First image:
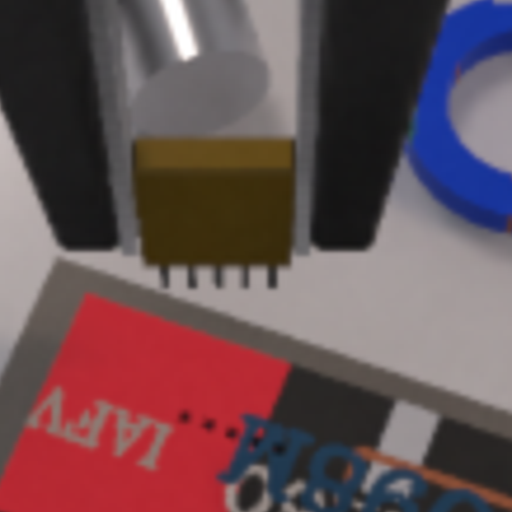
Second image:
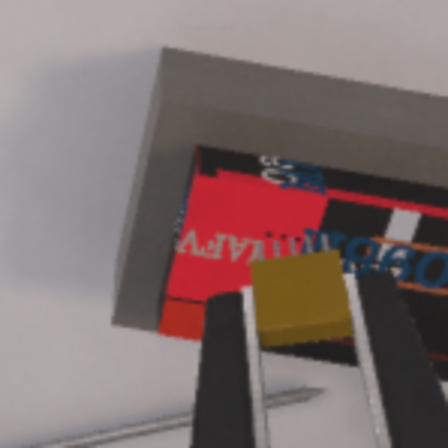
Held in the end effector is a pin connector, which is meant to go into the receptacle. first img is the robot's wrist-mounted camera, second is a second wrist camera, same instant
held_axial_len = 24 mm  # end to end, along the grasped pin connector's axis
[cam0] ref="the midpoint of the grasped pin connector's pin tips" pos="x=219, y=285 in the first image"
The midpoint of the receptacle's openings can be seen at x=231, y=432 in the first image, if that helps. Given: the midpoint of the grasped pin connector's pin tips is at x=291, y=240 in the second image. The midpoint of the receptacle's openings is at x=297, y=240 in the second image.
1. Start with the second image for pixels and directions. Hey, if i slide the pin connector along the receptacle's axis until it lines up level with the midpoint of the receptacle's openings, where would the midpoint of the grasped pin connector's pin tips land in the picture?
x=285, y=194

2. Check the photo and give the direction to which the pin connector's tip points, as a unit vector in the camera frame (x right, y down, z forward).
[0.04, -0.52, 0.85]

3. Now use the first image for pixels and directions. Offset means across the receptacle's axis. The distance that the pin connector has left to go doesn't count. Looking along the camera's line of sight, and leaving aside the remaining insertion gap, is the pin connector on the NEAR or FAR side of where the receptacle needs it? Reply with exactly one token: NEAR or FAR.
FAR

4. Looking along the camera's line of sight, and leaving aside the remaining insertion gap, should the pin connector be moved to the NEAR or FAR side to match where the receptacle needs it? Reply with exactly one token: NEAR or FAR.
NEAR

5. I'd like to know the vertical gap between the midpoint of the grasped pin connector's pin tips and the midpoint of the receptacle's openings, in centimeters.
1.39

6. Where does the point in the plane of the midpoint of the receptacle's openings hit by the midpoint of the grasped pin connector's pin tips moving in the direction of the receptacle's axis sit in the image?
x=221, y=347

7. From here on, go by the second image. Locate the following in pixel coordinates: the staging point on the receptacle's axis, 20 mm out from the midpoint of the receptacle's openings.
x=308, y=309

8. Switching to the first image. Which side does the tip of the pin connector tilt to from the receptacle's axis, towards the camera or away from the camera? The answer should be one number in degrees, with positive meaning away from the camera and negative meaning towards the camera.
0

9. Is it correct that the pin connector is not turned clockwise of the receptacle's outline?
Yes

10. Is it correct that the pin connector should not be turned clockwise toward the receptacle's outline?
No

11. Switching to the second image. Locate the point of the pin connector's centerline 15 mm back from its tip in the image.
x=300, y=296
